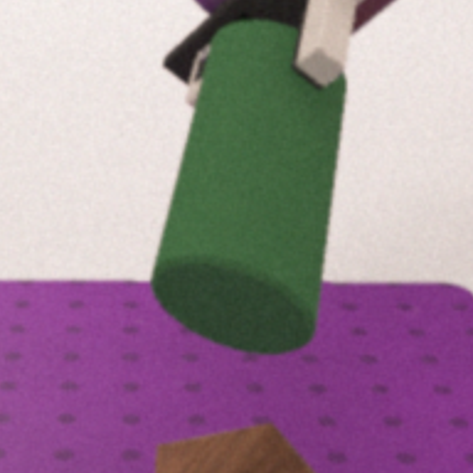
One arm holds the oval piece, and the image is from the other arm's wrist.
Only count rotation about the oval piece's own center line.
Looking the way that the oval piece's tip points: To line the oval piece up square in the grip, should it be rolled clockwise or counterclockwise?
Counterclockwise

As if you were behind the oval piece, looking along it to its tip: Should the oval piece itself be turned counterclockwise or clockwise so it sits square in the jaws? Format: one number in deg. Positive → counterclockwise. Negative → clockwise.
11

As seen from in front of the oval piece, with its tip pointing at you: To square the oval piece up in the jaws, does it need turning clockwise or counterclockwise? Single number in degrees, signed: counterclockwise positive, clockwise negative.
-11
